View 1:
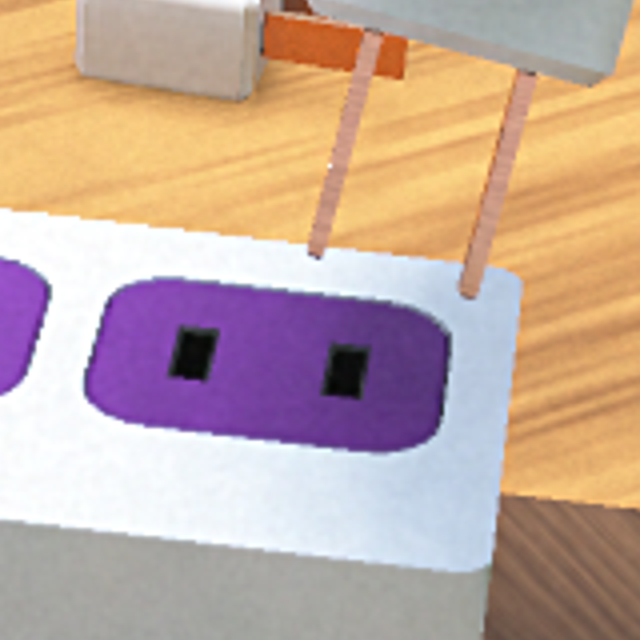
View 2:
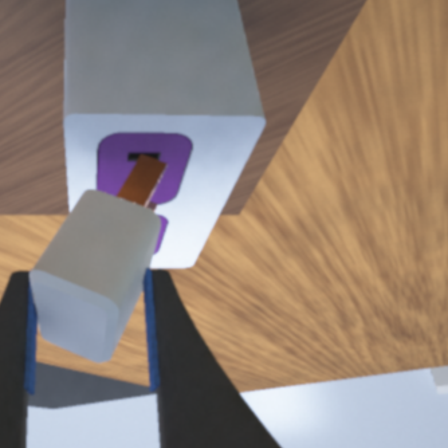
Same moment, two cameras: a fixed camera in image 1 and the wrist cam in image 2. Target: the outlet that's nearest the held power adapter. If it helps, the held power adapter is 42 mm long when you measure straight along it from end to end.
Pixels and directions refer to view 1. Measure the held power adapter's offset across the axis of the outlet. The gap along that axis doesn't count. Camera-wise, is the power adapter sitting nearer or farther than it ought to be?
nearer
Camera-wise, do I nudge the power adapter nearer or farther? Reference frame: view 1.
farther
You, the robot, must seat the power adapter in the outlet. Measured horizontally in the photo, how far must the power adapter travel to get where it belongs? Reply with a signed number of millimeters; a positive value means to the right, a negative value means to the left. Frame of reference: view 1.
-9 mm
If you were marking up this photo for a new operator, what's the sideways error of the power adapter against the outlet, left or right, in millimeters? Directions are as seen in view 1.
Right, 9 mm
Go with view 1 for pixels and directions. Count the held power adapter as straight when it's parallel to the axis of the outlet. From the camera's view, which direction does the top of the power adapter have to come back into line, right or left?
Left
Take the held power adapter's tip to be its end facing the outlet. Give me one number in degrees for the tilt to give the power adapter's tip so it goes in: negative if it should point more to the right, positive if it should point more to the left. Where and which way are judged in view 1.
-10°
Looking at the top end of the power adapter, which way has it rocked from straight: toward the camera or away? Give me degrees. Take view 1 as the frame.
Away from the camera, 25°
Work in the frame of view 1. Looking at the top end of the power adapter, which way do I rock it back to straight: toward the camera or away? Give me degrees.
Toward the camera, 25°
